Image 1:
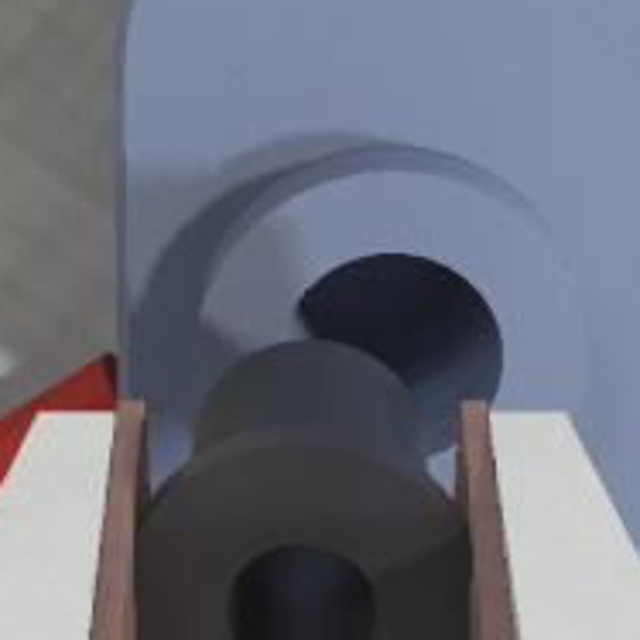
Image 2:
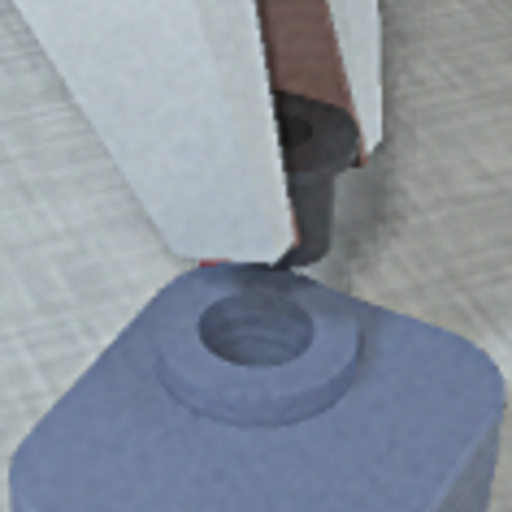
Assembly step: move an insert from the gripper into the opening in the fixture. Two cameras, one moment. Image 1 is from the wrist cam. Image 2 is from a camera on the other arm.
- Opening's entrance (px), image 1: (391, 359)
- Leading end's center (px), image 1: (310, 447)
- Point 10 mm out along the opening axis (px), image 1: (399, 428)
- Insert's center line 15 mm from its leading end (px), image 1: (302, 589)
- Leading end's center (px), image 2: (277, 237)
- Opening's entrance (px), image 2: (256, 329)
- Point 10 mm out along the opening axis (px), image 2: (259, 272)
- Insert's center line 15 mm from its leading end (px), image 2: (280, 144)
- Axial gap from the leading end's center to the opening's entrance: 12 mm
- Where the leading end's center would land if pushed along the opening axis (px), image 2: (273, 305)
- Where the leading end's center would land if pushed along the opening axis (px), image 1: (309, 363)

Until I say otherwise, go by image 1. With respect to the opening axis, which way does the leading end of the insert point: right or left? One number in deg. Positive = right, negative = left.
2.0

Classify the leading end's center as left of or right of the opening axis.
Left

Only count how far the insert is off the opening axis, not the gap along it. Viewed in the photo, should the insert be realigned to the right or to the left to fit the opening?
Right

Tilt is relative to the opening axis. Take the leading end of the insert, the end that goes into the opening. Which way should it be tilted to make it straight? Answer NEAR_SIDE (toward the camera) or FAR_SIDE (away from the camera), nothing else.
FAR_SIDE

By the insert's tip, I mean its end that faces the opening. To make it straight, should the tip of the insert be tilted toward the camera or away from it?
The tip should be tilted 1.9° away from the camera.
